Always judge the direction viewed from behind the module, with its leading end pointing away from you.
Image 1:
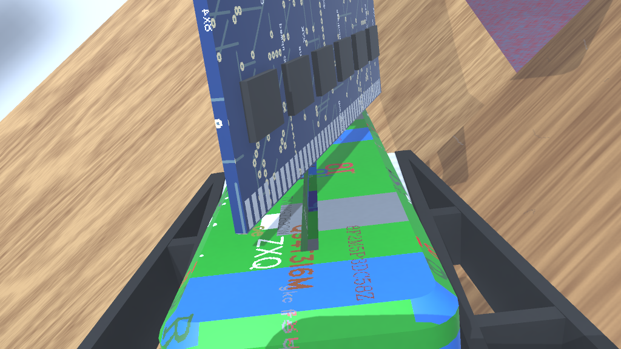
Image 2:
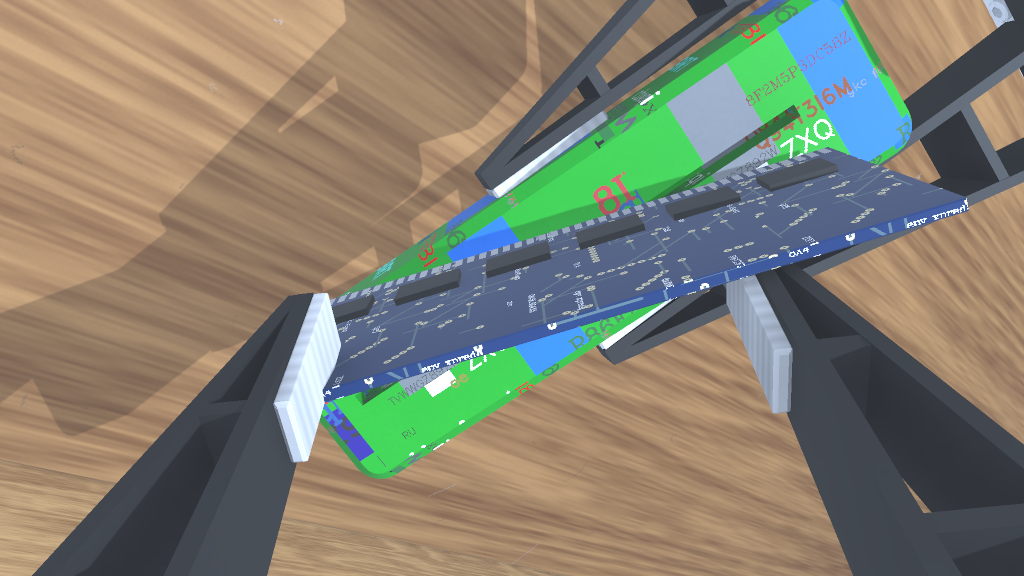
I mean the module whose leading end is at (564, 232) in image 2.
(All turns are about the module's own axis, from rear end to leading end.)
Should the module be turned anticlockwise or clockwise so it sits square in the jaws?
clockwise
